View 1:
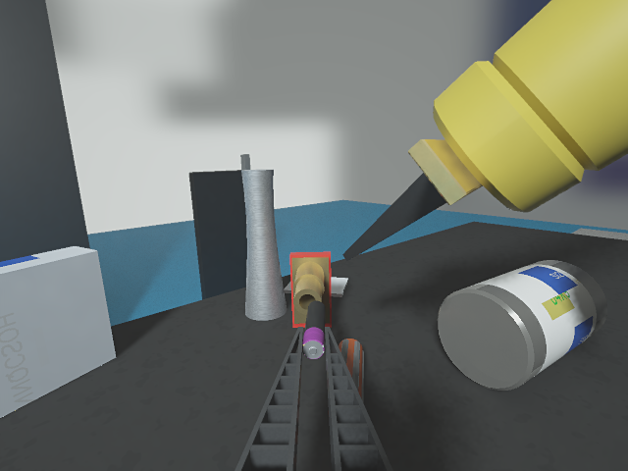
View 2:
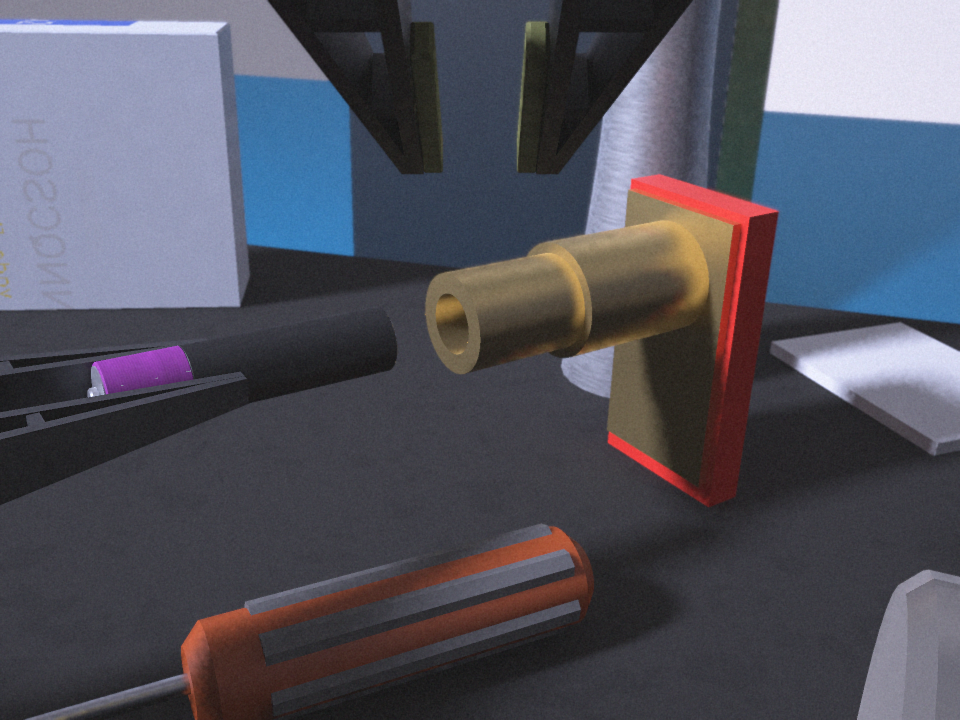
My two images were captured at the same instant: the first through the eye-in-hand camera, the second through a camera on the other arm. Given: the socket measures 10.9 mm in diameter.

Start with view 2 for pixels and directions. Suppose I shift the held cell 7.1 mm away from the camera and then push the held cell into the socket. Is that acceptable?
Yes. It's already straight, so go ahead.

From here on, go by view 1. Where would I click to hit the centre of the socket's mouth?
(307, 302)

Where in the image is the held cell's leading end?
(316, 308)

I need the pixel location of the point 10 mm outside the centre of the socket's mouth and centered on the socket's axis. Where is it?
(306, 308)

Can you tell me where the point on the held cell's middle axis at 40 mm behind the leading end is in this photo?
(313, 345)

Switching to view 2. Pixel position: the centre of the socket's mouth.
(451, 324)

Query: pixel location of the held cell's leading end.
(383, 338)

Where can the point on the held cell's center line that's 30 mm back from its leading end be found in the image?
(199, 378)

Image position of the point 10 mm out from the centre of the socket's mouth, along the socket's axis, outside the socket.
(402, 335)

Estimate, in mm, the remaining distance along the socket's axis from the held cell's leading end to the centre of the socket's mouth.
16.9 mm

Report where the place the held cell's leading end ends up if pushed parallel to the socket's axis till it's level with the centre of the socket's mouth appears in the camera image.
(471, 318)

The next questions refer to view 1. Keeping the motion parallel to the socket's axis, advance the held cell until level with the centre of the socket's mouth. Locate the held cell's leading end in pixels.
(317, 297)

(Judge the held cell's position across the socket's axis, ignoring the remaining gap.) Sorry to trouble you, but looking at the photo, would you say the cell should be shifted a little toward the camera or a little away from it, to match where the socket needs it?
away

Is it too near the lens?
Yes
